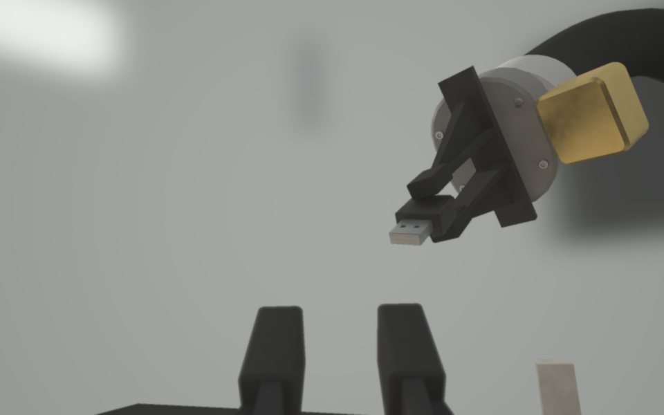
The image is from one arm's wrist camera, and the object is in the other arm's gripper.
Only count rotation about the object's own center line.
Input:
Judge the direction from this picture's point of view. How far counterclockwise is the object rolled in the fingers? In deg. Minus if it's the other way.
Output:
-16
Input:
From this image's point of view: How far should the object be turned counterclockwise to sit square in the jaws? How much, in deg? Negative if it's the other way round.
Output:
16
